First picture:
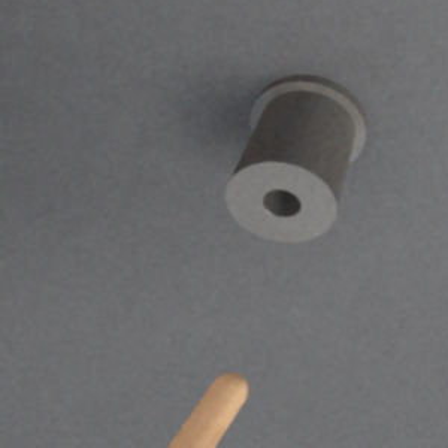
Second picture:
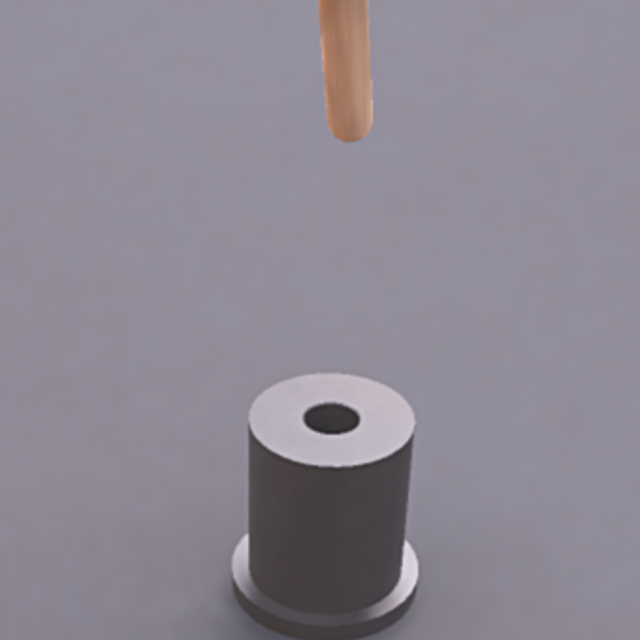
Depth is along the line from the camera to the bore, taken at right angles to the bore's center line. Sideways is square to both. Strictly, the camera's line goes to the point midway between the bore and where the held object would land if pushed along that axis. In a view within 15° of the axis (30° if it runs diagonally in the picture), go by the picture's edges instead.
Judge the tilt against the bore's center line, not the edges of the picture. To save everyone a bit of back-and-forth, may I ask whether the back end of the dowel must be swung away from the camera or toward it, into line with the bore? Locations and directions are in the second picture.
Away

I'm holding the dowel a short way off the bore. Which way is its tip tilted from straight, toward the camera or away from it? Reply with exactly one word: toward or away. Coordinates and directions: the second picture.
away

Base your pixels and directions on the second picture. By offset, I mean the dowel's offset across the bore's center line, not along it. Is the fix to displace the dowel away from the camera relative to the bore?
No

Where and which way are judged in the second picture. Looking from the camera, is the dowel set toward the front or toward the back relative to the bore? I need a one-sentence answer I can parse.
It is set toward the back.

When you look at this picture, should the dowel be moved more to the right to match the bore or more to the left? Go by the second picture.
left

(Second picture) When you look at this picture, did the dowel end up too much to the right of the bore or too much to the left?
right

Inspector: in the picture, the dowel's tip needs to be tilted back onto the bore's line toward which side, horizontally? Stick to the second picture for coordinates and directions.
Left
